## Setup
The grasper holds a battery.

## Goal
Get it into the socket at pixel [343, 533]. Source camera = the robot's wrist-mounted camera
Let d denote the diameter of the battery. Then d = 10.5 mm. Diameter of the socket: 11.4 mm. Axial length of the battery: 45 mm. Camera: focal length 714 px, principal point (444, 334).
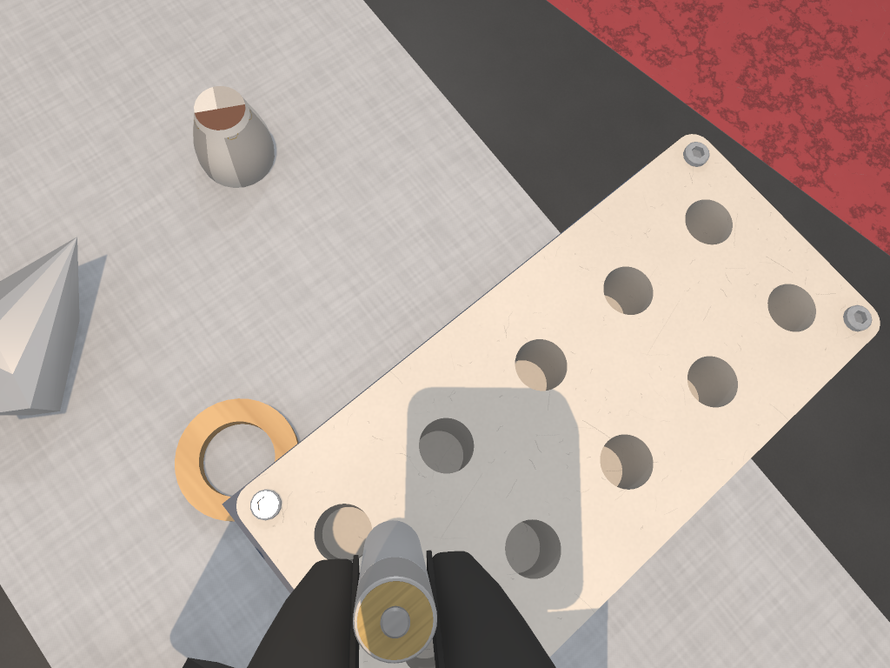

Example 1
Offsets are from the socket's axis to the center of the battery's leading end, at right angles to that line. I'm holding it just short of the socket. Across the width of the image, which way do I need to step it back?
To the left.

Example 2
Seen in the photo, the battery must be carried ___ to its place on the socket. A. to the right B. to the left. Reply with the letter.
B

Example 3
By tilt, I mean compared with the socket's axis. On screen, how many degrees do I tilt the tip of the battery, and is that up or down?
10°, down

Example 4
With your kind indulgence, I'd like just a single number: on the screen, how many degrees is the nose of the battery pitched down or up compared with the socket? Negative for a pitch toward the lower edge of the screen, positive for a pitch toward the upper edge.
+10°

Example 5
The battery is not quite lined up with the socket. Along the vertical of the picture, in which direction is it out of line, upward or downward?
Downward
